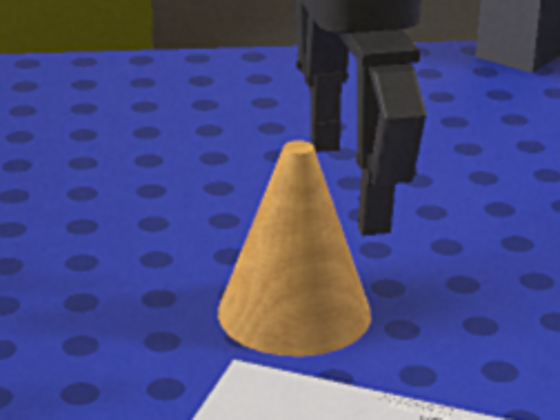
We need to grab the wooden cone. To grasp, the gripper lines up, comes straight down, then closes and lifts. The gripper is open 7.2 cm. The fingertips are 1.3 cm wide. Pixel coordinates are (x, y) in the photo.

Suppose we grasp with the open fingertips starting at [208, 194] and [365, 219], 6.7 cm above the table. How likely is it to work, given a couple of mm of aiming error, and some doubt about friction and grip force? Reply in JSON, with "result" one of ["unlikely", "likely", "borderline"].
{"result": "unlikely"}
